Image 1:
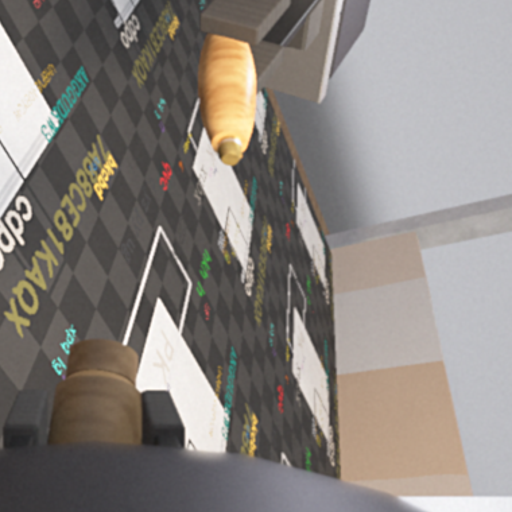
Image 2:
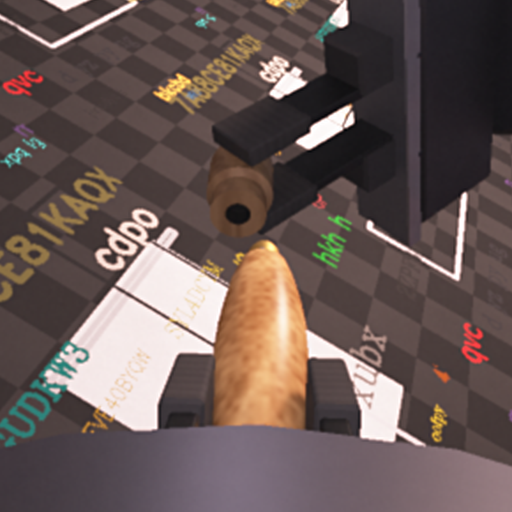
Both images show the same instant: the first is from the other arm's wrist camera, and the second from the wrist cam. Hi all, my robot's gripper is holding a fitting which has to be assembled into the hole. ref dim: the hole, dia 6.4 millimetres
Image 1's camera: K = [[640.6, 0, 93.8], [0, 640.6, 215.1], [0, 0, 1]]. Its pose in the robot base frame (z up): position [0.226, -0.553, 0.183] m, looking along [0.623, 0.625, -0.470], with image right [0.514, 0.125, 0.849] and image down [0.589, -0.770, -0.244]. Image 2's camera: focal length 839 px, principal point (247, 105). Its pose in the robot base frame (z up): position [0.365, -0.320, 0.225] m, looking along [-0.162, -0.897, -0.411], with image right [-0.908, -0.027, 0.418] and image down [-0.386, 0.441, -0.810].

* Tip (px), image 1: (230, 159)
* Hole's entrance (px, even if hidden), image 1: (103, 356)
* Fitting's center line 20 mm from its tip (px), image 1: (227, 103)
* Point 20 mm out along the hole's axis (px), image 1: (112, 274)
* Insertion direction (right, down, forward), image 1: [-0.11, 0.76, -0.64]
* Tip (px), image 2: (263, 249)
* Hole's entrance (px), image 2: (237, 214)
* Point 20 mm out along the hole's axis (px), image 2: (233, 264)
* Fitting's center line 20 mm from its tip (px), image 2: (261, 325)
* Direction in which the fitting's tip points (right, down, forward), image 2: [0.03, -0.46, 0.89]
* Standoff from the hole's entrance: 48 mm
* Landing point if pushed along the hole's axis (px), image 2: (267, 122)
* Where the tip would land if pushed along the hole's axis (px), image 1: (237, 344)
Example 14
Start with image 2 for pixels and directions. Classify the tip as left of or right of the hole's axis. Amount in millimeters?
Right, 6 mm
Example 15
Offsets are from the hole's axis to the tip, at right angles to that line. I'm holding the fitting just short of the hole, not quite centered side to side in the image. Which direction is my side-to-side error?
Rightward.
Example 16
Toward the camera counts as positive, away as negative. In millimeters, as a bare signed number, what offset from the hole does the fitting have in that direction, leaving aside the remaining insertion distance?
26
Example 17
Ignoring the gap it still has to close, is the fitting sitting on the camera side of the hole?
Yes
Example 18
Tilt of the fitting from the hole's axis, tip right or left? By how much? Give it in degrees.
0 degrees
